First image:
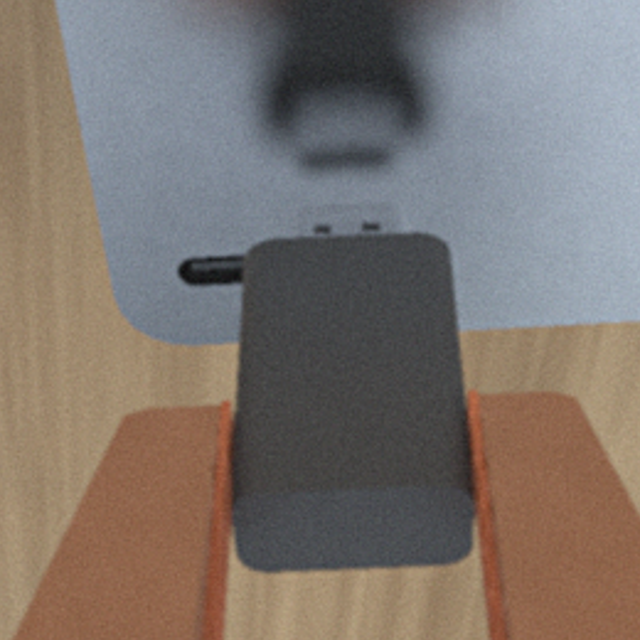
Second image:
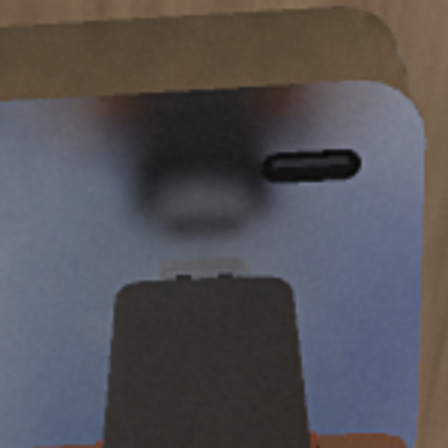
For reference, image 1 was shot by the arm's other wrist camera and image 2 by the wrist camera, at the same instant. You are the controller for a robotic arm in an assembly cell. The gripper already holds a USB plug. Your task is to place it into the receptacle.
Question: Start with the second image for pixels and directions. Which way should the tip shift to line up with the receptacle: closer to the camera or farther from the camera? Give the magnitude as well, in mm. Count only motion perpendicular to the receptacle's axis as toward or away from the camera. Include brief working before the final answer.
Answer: The second image: tip at (204, 269), receptacle at (311, 166)
The first image: tip at (347, 215), receptacle at (231, 270)
Let g be the gap along the axis, d the offset away from the second image's camera, and s the offset to the right in the second image
s ≈ -10.2 mm
In the second image it looks 7.5 mm out along the axis: 0.47 g + 0.88 d + 0.08 s = 7.5
In the first image it looks -4.9 mm out along the axis: 0.63 g - 0.76 d + 0.15 s = -4.9
Solving: g = 3.7 mm, d = 7.5 mm
Answer: closer, 7.5 mm

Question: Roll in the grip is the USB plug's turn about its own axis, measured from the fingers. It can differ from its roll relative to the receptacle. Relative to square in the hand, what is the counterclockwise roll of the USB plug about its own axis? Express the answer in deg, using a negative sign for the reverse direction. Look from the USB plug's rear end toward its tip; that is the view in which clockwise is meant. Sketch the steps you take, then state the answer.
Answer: Across its tip, its midline runs from (158, 271) to (250, 267)
Square in the fingers, that would run from (158, 271) to (250, 267)
So it's rolled about 0°
Answer: 0

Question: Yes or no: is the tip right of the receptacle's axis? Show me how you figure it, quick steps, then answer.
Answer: Tip at (204, 269), receptacle at (311, 166)
Gap along the axis ≈ 3.7 mm
Pushed straight in, it lands at (204, 247)
Its miss has a component of 113.3 px left
Scale that way ≈ 11.07 px/mm
Offset = 113.3 / 11.07 = 10.2 mm
Answer: no
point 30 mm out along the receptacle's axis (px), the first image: (211, 548)
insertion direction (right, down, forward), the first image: [-0.02, -0.61, 0.79]
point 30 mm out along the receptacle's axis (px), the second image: (342, 365)
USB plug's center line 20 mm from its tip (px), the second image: (206, 405)
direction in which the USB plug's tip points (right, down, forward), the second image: [-0.02, -0.55, 0.84]
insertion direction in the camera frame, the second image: [-0.02, -0.55, 0.84]
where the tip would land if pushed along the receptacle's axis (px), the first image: (346, 187)
